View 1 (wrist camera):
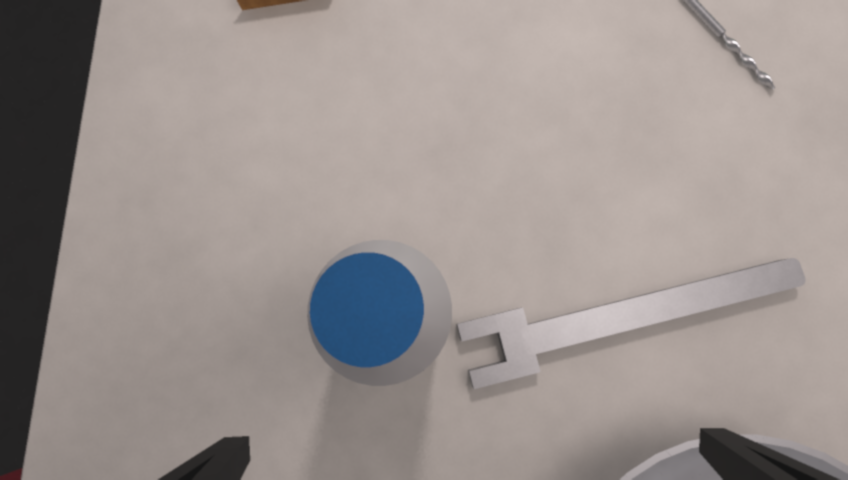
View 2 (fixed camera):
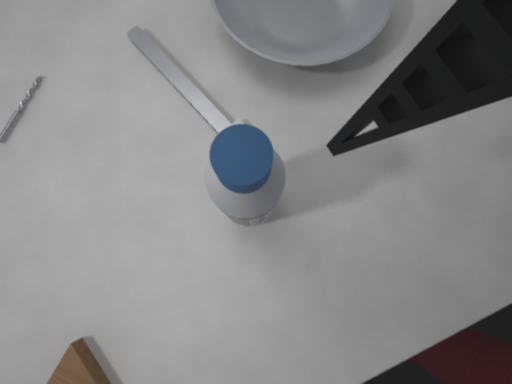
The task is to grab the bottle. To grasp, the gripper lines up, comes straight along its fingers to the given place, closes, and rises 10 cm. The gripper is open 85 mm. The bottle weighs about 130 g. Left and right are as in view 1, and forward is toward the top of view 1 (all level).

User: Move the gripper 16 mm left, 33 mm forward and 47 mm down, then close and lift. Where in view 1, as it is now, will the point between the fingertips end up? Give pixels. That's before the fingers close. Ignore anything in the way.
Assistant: (401, 284)

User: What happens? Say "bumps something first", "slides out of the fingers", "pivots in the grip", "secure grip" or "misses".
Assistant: secure grip
